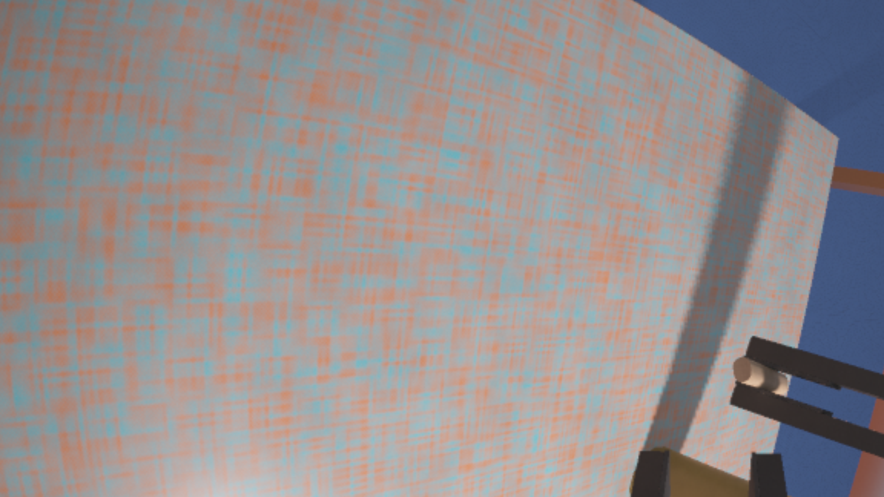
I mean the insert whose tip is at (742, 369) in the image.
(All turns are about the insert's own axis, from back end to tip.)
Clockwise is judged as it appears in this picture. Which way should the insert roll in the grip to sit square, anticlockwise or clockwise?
clockwise
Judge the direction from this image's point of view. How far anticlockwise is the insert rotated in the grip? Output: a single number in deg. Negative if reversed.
28.4
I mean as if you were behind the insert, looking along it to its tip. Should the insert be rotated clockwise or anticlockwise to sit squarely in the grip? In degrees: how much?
anticlockwise, 28.4°
